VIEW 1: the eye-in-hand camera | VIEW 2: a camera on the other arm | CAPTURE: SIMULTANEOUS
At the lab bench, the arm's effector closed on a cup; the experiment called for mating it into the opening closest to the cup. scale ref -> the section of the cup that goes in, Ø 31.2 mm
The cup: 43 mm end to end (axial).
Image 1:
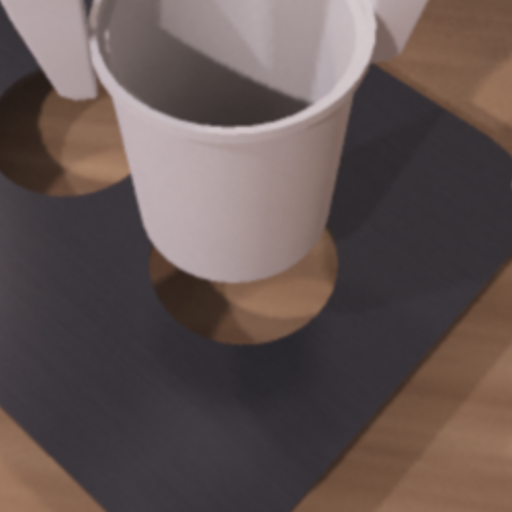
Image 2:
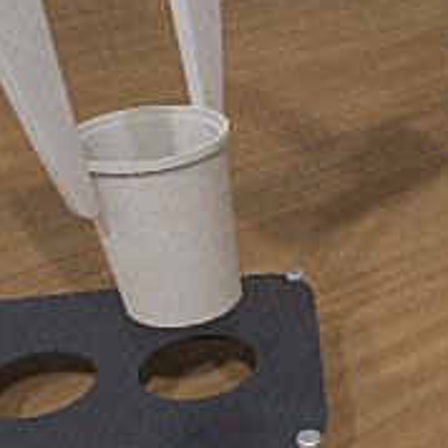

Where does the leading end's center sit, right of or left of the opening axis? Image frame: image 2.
right
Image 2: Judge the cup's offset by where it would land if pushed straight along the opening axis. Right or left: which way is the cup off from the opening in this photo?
It's off to the right.
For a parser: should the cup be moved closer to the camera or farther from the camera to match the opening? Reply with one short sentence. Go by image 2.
It should be moved farther from the camera.
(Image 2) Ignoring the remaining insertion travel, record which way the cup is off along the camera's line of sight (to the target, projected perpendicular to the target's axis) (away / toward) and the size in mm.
Toward, 3.5 mm
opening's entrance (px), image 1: (243,258)
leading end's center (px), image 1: (235,199)
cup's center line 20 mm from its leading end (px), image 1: (233,125)
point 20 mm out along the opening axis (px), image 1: (243,195)
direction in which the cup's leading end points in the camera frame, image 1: [0.00, 0.66, 0.75]
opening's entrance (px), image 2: (197,365)
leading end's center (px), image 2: (184,297)
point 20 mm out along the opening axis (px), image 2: (183,303)
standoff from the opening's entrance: 23.6 mm
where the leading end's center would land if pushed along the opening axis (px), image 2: (201,371)
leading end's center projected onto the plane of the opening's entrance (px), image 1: (236,273)
